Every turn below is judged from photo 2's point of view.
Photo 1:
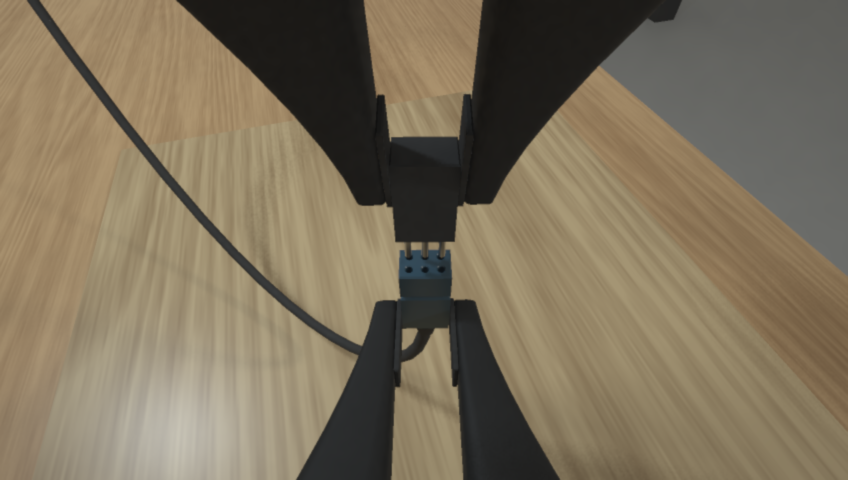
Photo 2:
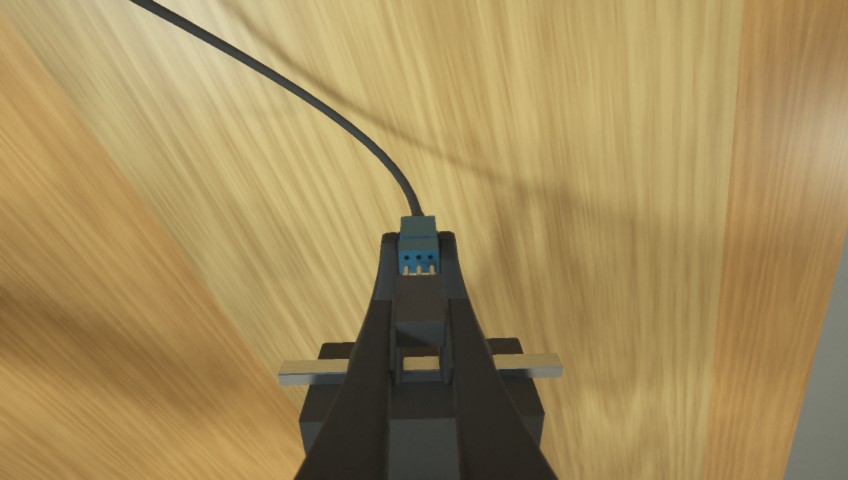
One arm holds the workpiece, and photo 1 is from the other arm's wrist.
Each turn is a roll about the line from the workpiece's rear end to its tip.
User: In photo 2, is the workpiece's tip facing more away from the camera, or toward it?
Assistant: Away
